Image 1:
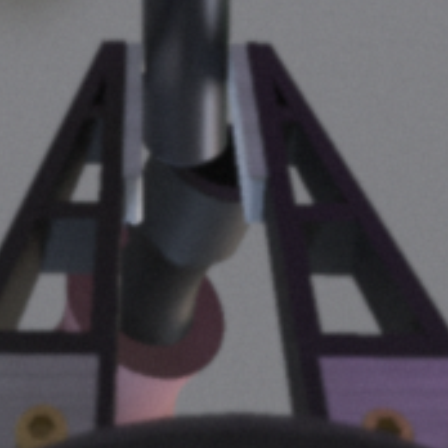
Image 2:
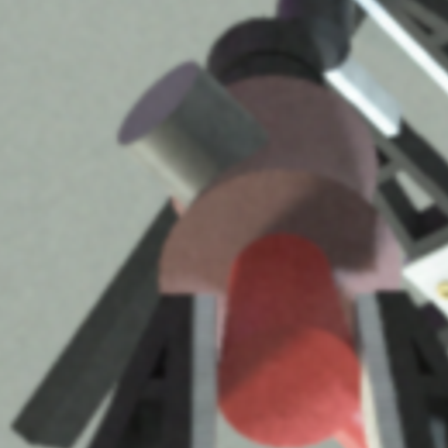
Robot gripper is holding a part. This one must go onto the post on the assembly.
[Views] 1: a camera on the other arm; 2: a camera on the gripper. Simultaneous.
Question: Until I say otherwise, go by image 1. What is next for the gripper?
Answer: Swing the part's rear end 20 degrees to the right and 7 degrees toward the viewer, pivoting on its leading end. Move the part 5.0 mm to the left and 4.8 mm toward the viewer. Then slide it straight on.
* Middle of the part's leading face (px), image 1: [215, 154]
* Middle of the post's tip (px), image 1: [183, 148]
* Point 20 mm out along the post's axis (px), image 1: [181, 262]
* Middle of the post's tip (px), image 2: [309, 54]
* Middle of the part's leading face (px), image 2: [264, 70]
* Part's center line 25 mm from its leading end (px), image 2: [270, 145]
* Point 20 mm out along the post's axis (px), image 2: [298, 147]
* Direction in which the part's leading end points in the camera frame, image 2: [-0.03, -0.34, 0.94]
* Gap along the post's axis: 3.8 mm
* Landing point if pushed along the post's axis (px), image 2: [266, 54]
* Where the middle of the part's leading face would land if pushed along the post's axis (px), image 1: [216, 132]
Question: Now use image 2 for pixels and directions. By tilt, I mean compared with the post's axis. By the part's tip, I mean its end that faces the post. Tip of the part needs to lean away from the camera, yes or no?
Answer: No
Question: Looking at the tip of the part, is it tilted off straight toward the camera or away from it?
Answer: Away
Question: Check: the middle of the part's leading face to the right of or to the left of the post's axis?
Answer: Left
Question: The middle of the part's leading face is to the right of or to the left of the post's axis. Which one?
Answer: Left
